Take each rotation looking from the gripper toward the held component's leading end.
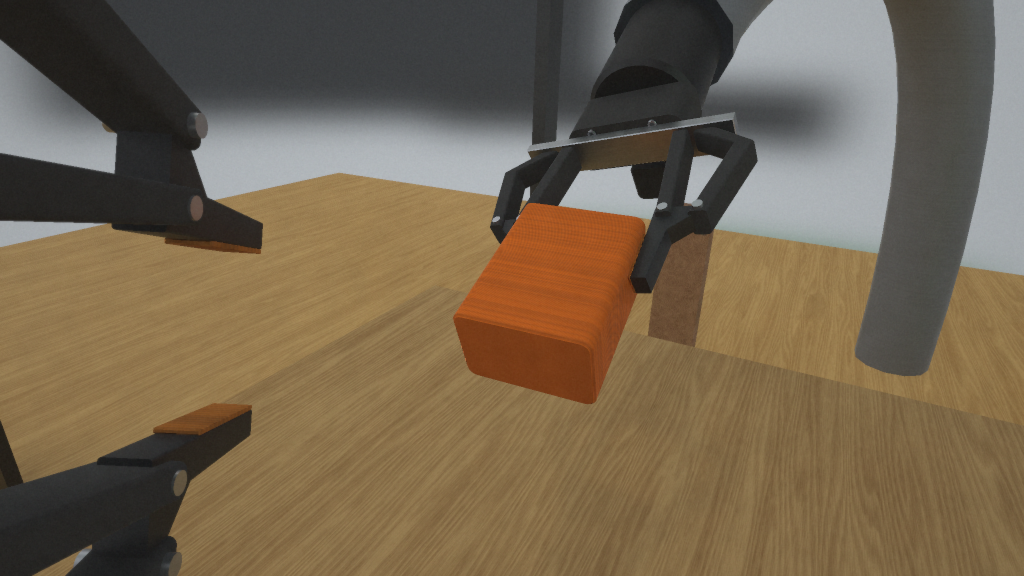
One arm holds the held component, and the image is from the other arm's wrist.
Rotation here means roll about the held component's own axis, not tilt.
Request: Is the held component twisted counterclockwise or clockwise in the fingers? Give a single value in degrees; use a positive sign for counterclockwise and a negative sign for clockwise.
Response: 15
